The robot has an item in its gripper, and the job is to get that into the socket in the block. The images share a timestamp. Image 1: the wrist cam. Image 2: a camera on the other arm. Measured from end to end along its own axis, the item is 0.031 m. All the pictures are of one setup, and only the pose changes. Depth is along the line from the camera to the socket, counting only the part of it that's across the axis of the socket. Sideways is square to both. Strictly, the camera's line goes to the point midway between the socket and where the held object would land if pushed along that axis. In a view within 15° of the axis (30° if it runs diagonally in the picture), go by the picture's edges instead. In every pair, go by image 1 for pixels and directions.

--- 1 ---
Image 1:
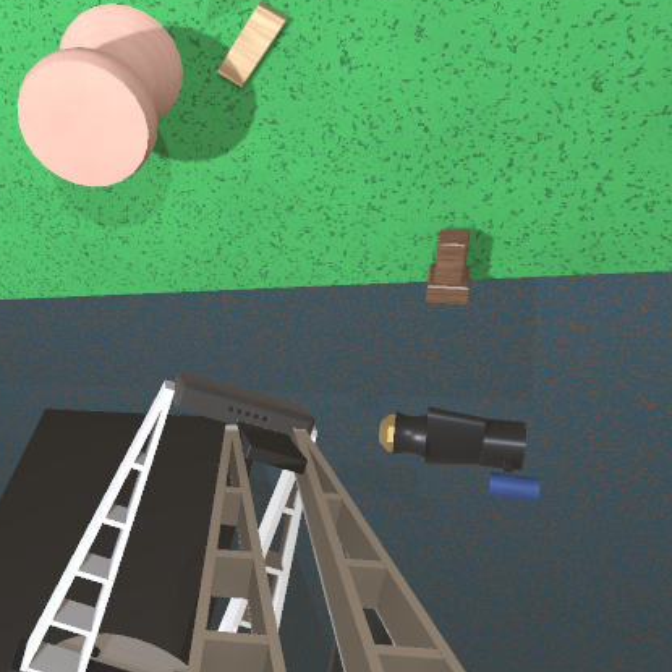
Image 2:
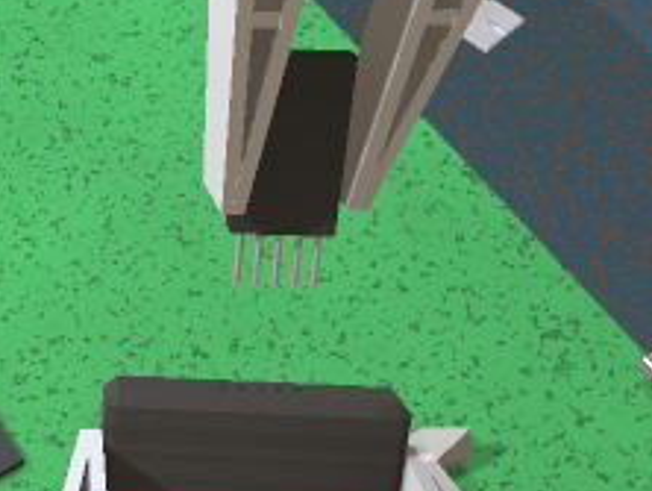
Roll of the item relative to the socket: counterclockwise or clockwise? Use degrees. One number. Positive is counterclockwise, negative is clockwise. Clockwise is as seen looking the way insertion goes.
0
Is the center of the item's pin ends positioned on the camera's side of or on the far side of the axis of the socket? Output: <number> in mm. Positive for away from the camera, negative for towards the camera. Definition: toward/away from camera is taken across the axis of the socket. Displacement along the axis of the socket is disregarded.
-0.1
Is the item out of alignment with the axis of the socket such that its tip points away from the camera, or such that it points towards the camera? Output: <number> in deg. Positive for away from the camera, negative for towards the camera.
0
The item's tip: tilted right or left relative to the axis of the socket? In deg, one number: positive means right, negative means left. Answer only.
0
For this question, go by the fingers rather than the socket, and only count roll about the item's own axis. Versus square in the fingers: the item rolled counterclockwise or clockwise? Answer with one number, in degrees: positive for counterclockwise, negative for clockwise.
-13
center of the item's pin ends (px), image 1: (256, 426)
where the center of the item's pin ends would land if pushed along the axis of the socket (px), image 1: (248, 413)

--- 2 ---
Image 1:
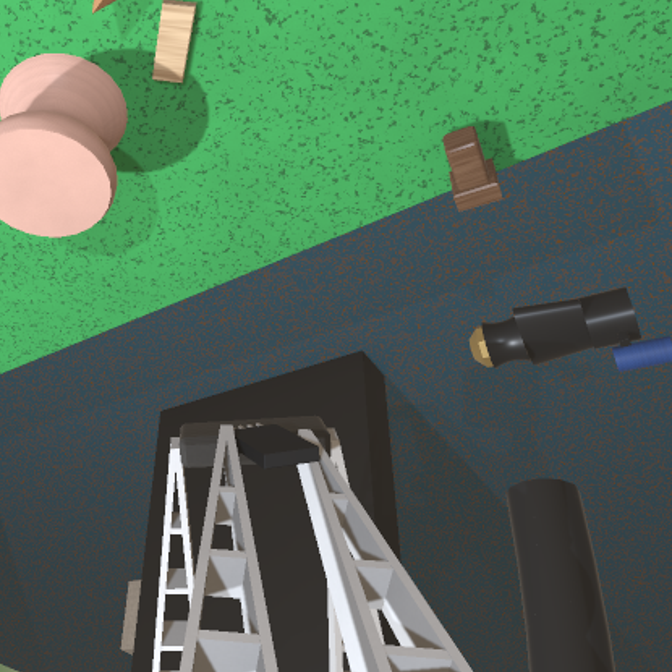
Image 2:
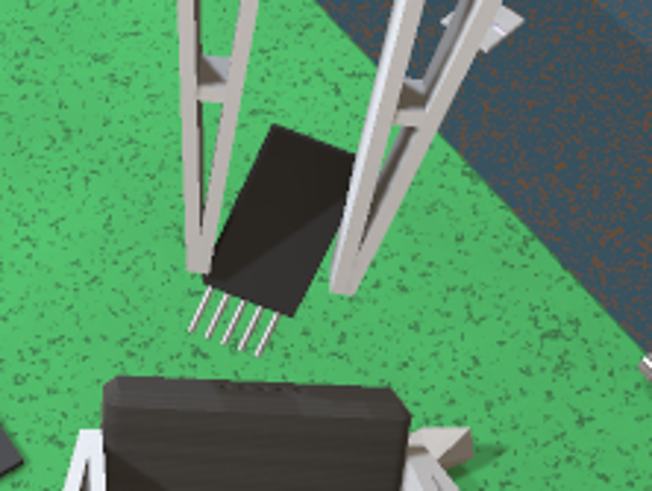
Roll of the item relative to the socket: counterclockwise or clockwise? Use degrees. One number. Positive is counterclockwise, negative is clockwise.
-1
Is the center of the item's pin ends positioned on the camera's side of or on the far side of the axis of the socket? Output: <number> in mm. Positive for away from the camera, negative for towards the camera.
-8.6
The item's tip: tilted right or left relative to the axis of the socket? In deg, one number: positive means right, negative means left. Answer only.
-19
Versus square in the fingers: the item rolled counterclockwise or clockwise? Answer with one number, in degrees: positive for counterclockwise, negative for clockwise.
8
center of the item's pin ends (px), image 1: (240, 426)
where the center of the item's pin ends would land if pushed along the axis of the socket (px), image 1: (239, 423)

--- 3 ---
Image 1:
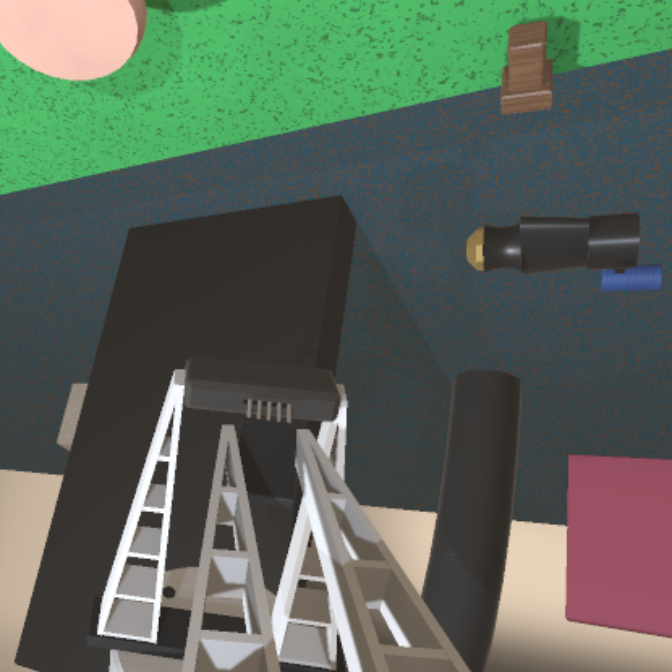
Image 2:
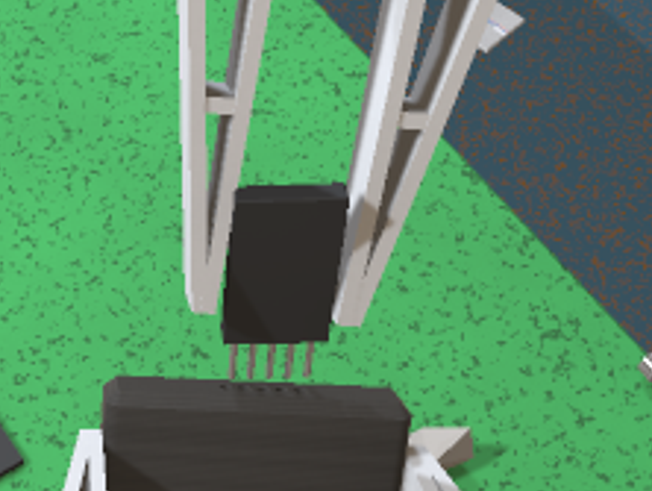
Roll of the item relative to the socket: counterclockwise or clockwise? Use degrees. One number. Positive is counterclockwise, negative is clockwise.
1
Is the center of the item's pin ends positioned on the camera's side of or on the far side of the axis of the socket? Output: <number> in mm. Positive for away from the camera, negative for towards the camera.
-0.9
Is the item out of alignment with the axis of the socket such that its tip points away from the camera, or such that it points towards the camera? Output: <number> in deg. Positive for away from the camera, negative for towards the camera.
-19
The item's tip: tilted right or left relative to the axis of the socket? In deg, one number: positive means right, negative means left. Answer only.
9
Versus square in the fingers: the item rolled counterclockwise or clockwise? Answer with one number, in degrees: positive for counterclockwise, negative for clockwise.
1
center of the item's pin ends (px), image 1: (269, 402)
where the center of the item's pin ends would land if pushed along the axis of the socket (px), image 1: (269, 400)

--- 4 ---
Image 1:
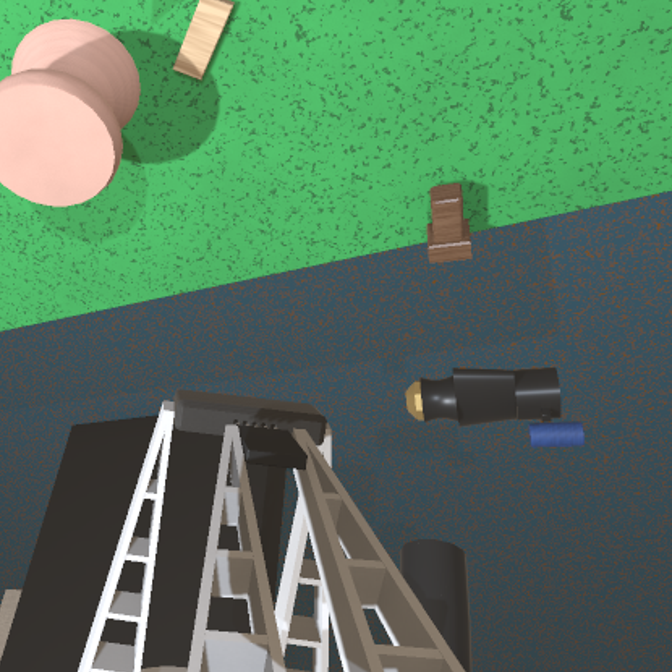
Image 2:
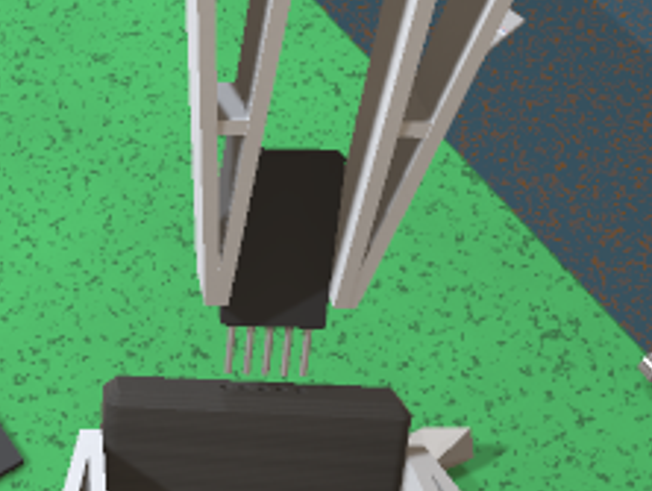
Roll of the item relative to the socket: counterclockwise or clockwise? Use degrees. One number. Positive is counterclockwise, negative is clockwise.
0
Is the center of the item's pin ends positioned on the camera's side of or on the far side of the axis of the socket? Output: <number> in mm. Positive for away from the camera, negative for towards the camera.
0.1
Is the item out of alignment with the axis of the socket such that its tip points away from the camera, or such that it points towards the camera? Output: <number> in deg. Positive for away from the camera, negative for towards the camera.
0
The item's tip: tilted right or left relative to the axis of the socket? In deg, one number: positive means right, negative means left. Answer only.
0
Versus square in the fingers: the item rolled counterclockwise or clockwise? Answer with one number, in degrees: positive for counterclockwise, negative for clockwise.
-4
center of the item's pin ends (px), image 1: (256, 426)
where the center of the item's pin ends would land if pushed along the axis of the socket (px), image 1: (255, 424)
